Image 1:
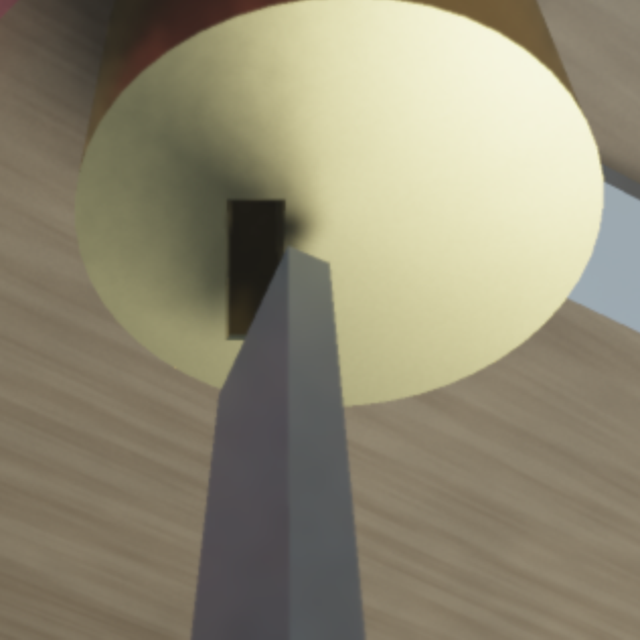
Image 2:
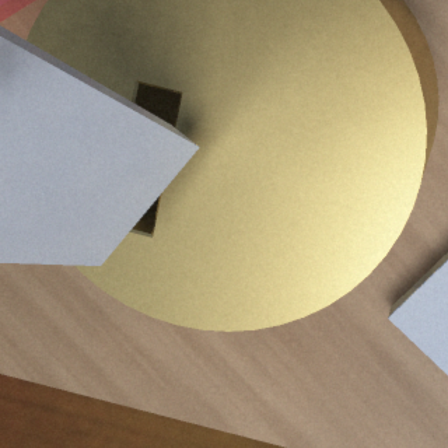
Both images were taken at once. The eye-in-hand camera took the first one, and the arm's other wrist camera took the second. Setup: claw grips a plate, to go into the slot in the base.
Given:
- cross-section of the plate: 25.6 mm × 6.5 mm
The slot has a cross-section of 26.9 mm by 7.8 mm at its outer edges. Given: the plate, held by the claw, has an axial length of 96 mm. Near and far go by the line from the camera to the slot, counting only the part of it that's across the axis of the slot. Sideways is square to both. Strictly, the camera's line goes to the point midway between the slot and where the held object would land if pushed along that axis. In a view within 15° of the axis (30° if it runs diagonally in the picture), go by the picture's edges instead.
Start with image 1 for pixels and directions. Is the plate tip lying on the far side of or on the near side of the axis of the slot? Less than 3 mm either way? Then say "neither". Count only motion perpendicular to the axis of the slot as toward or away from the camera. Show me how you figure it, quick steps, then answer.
Image 1: tip at [273, 329], slot at [254, 272]
Image 2: tip at [137, 194], slot at [144, 160]
Let g be the gap along the axis, d the offset away from image 1's camera, and s the offset to the right in image 1
s ≈ 2.7 mm
In image 1 it looks 8.1 mm out along the axis: 0.67 g + 0.74 d - 0.01 s = 8.1
In image 2 it looks 4.7 mm across the axis (down is positive): 0.77 d + 0.63 s = 4.7
Solving: g = 7.8 mm, d = 3.9 mm
Answer: far side

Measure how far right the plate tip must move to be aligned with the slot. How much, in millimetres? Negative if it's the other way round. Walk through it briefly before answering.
Tip at [273, 329], slot at [254, 272]
Gap along the axis ≈ 7.8 mm
Pushed straight in, it lands at [272, 292]
Its miss has a component of 17.9 px right
Scale that way ≈ 6.7 px/mm
Offset = 17.9 / 6.7 = 2.7 mm
Answer: -2.7

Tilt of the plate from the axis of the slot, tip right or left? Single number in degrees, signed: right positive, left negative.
+1

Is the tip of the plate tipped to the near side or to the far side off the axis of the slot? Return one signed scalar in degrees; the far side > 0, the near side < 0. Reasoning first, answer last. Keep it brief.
If it were straight, the plate would be seen about 45° from end-on
It's seen about 25° from end-on
Its tail end leans 45 - 25 = 20° to the near side, so its tip points to the far side
Answer: +20

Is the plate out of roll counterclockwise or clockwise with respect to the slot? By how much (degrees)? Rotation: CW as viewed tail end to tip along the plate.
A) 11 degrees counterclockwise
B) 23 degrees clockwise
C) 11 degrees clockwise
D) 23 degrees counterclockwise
B

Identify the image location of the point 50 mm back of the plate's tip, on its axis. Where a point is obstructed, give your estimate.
[268, 536]

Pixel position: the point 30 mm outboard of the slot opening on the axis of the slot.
[254, 431]

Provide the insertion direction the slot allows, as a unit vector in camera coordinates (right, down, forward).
[0.00, -0.59, 0.81]

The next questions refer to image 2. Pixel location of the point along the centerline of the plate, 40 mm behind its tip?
[24, 163]

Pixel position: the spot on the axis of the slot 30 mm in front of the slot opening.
[61, 201]

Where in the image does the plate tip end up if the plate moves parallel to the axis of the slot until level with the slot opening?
[154, 184]

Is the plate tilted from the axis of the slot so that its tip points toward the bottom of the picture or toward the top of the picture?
down

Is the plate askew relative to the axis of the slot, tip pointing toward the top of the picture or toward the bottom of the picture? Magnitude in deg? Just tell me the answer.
down, 16 degrees

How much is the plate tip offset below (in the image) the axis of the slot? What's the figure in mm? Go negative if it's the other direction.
+4.7

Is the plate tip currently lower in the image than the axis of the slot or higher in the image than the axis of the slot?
lower
